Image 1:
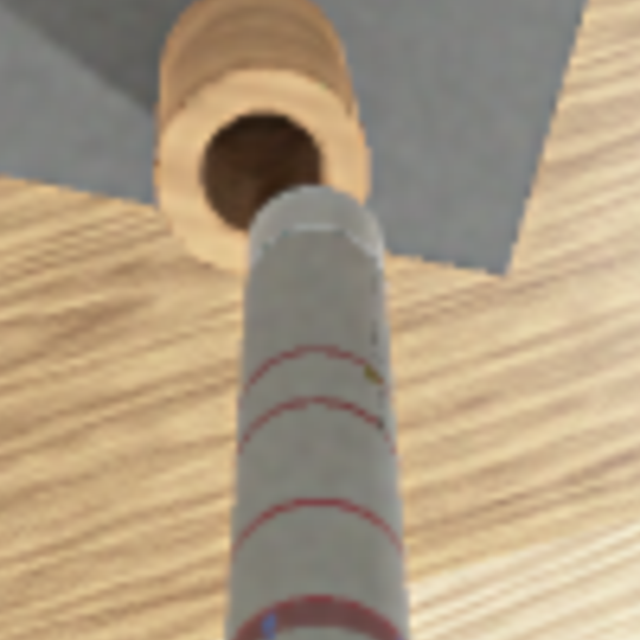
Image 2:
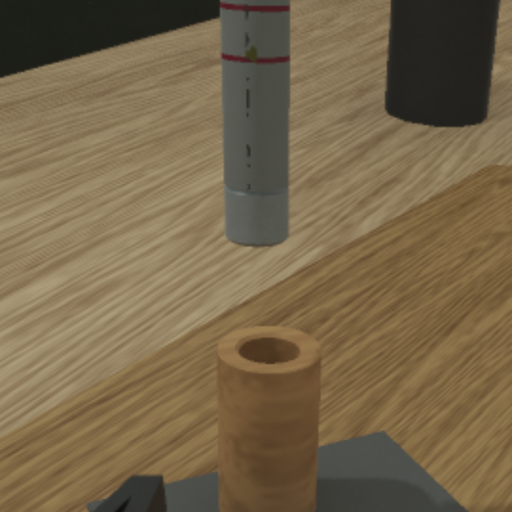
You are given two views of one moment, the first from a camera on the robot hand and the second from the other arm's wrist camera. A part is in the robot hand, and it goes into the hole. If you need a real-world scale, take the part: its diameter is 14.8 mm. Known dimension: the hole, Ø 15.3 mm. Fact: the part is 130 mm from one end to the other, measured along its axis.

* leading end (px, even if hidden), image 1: x=314, y=246
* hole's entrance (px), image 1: x=261, y=176
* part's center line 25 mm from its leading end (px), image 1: x=315, y=346
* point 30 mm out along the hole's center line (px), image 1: x=268, y=256
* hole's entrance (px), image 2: x=269, y=347
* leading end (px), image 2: x=257, y=239
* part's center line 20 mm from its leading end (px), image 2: x=256, y=152
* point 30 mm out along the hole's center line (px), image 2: x=271, y=234
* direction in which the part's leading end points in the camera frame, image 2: [-0.05, 0.91, 0.41]
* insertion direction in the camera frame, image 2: [-0.08, 0.87, 0.49]
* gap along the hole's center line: 30.2 mm
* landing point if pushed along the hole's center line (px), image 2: x=256, y=354
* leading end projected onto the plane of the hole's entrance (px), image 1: x=302, y=165
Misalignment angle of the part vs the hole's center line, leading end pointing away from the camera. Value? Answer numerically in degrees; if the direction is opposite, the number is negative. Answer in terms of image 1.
-4
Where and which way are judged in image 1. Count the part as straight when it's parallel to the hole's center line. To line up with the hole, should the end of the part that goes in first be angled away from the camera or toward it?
away
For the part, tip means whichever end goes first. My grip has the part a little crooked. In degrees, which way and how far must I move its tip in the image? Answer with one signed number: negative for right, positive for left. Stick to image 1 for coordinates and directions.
3°
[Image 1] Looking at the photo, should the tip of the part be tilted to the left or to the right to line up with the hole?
To the left.
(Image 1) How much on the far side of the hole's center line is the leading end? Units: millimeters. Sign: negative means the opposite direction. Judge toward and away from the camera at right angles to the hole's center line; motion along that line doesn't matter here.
-0.6
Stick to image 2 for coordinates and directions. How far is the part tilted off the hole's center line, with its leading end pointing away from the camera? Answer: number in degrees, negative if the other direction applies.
-5
